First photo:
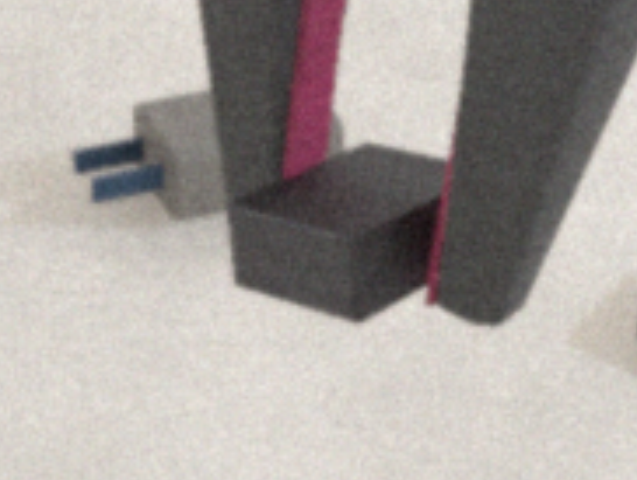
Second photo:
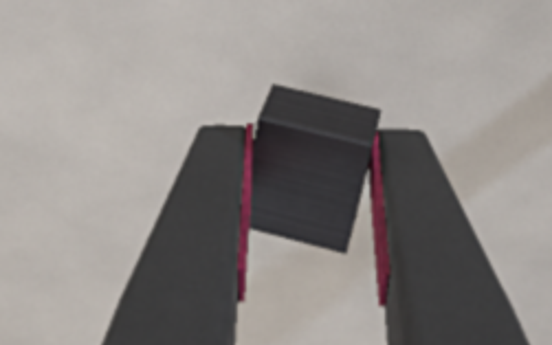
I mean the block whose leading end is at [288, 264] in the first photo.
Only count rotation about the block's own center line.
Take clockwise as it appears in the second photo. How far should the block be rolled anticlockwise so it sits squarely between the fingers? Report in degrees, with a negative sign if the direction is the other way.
13
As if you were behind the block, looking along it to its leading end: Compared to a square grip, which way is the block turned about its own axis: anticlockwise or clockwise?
Clockwise
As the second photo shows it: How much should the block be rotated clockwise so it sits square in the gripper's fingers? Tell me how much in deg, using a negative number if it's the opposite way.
-13
